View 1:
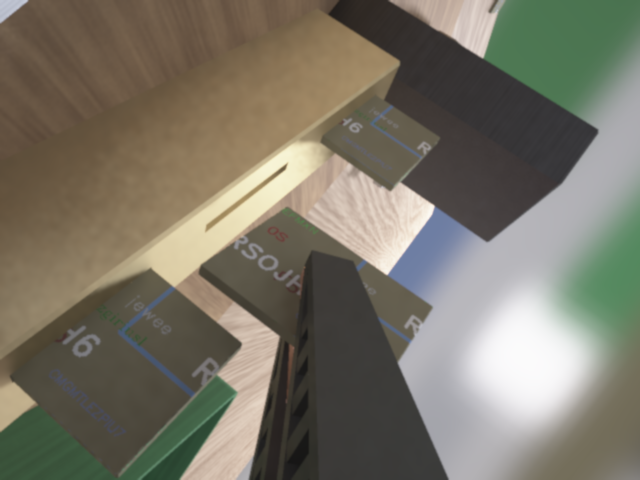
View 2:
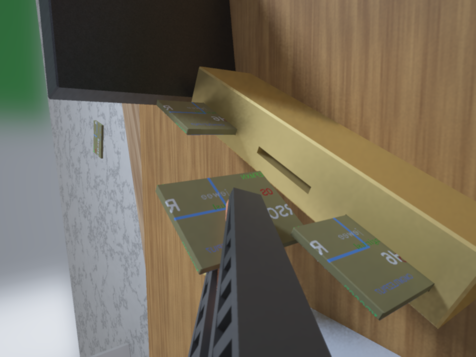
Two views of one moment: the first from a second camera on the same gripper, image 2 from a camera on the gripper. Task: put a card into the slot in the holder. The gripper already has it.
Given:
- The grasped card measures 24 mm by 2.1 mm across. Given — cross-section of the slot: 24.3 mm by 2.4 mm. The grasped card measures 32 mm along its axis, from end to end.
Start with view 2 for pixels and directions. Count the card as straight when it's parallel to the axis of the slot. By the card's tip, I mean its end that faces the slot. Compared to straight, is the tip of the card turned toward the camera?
Yes

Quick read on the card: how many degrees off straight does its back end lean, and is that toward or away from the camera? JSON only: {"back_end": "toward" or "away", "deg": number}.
{"back_end": "away", "deg": 2}

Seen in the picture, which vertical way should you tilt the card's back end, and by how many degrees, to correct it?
Up, 2°

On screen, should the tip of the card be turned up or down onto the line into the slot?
down

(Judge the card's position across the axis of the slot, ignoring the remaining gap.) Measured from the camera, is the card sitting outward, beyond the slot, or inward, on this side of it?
Inward

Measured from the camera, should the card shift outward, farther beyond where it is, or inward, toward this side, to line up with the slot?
Outward

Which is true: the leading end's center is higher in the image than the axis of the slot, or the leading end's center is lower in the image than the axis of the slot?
Lower

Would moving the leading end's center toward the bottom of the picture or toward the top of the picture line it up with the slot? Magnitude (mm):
9.8 mm up

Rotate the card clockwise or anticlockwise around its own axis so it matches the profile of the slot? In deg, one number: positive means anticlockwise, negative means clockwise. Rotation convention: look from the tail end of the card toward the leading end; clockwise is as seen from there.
11

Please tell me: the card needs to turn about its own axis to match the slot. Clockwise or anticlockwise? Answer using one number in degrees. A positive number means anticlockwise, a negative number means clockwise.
11
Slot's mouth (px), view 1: [249, 194]
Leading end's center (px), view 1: [246, 236]
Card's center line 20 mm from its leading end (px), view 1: [342, 305]
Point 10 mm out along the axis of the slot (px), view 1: [290, 225]
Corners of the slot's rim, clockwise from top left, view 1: [206, 224], [288, 161], [285, 169], [204, 233]
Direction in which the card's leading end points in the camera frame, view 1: [-0.80, -0.56, 0.22]
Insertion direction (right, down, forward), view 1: [-0.79, -0.59, 0.19]
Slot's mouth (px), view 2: [281, 168]
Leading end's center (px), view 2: [282, 203]
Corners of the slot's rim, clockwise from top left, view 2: [258, 146], [311, 187], [308, 194], [256, 152]
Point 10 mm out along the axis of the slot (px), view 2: [256, 170]
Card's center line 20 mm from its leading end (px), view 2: [221, 216]
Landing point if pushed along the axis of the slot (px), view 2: [301, 199]
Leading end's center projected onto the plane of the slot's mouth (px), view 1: [213, 210]

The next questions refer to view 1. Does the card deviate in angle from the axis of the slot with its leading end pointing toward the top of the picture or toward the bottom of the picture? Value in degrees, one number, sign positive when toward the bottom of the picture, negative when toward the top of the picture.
2

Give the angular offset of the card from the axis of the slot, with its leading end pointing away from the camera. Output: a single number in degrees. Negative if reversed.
2

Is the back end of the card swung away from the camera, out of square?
No
